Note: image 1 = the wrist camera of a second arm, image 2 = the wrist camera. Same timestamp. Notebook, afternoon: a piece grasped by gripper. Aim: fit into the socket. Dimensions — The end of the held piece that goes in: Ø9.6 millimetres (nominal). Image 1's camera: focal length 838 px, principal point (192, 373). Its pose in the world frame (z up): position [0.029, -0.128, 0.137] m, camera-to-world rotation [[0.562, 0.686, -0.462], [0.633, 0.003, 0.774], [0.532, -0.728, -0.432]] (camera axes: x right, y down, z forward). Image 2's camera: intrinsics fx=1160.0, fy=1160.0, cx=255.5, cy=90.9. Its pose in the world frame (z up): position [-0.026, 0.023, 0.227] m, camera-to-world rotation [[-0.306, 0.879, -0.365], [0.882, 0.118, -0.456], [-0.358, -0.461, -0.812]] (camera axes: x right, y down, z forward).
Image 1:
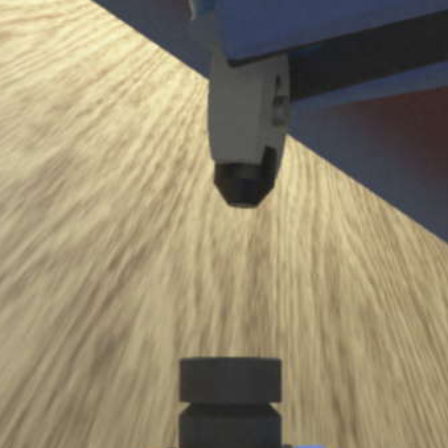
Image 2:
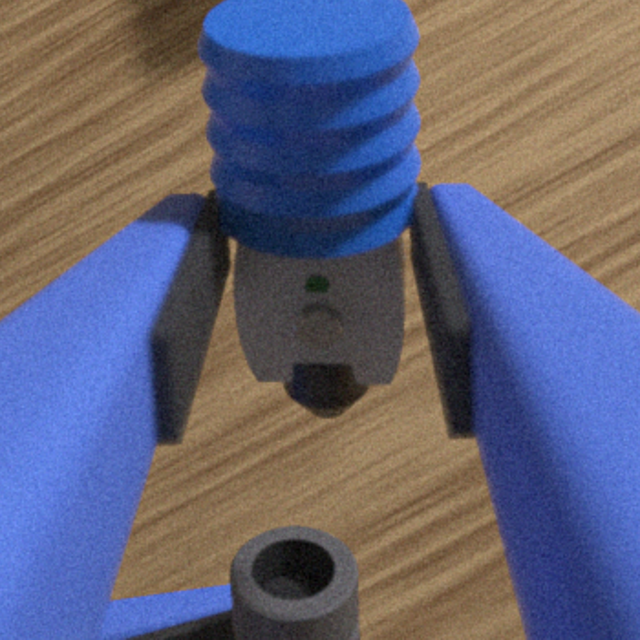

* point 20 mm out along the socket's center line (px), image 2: (286, 426)
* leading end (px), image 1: (242, 206)
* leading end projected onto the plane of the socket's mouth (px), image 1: (241, 358)
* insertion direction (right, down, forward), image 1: [0.00, 1.00, 0.00]
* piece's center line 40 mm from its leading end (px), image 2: (309, 75)
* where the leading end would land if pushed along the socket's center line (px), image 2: (333, 573)

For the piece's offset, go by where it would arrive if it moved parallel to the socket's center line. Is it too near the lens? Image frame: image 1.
No

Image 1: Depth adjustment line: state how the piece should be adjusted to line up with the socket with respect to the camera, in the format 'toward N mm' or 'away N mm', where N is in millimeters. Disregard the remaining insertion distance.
toward 4.5 mm
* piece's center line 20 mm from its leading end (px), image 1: (252, 74)
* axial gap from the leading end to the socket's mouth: 23.4 mm

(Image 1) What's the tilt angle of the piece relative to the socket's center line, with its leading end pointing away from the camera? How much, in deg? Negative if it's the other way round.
2

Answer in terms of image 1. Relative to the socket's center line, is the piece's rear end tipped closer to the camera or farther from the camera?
closer
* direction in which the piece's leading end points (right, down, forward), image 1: [-0.08, 1.00, 0.03]
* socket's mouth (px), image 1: (230, 357)

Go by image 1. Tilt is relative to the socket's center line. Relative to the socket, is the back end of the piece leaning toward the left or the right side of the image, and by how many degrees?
Toward the right side, 4 degrees

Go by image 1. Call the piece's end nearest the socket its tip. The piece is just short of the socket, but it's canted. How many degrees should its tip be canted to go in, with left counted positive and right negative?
-4°
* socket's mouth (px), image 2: (293, 568)
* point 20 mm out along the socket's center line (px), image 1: (230, 223)
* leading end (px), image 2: (327, 404)
